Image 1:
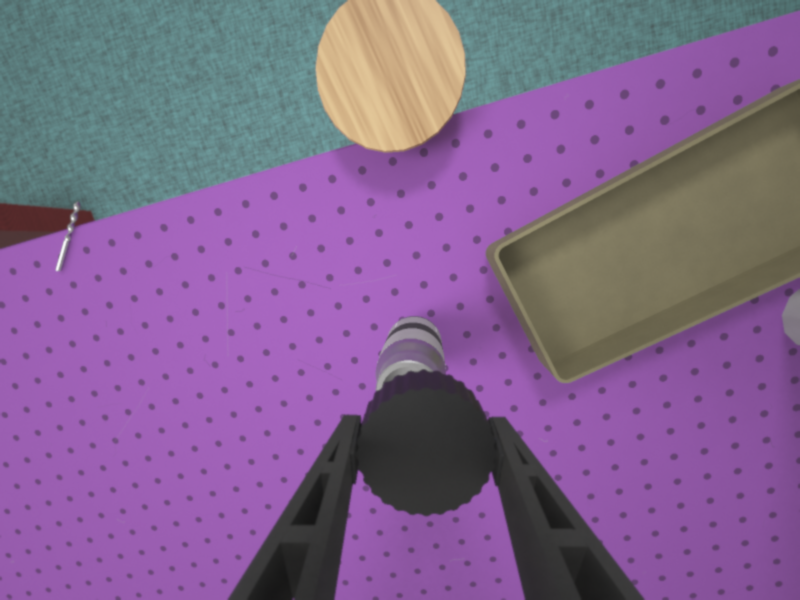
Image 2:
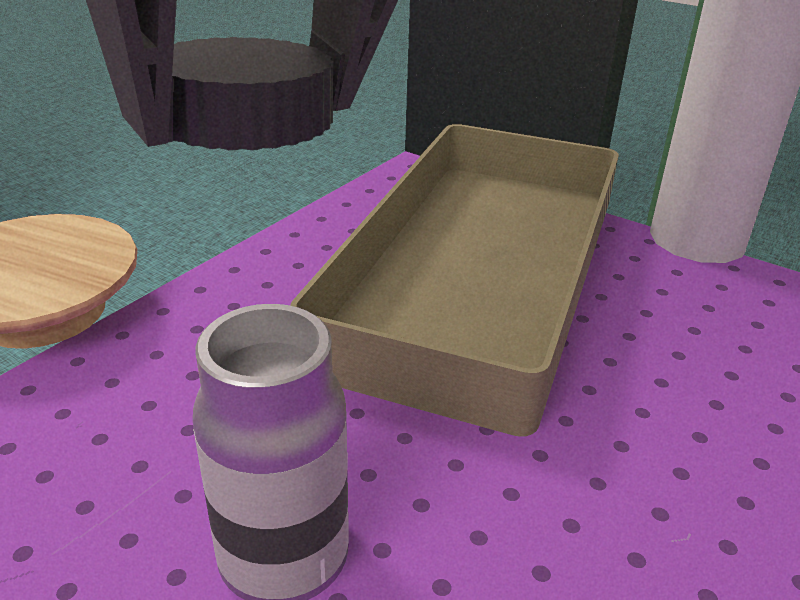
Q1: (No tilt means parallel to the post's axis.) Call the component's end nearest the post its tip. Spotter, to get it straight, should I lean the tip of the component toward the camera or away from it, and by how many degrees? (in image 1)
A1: Toward the camera, 2°
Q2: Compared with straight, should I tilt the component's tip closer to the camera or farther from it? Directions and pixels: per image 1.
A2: Closer to the camera.
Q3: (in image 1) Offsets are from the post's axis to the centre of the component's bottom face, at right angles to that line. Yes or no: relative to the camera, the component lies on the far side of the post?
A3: No
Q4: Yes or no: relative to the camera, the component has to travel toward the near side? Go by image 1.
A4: No
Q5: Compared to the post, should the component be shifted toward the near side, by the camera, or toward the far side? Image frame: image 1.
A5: Toward the far side, 15.5 mm.
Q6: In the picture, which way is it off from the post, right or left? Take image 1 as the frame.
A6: right
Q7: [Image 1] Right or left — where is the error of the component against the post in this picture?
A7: Right
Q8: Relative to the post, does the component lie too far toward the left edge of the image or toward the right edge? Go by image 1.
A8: It lies too far toward the right edge.
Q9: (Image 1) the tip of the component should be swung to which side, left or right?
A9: right
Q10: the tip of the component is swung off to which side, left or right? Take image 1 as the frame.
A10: left
